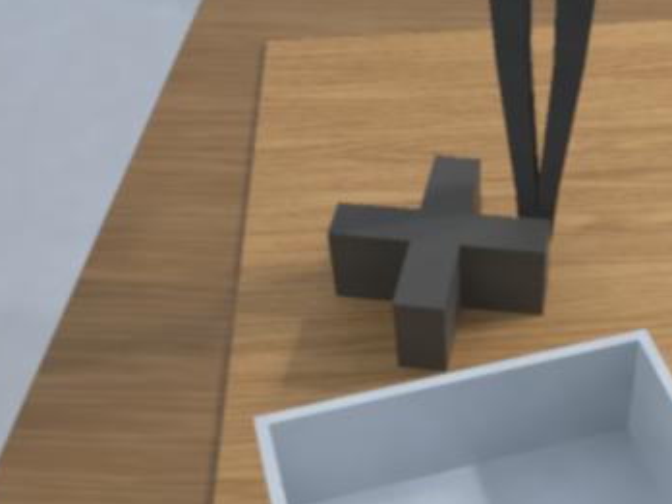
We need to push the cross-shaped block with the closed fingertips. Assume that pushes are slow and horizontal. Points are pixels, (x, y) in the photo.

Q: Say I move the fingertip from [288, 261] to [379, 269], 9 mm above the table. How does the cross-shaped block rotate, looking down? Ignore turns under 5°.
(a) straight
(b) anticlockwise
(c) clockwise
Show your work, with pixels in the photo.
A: In the photo, it goes mostly right.
The center of mass is at [440, 259]. Projected to the push's height, it's at [441, 273].
The push's line passes through the center of mass.
Pushing right, through the center of mass, slides it with almost no turn.
Answer: a
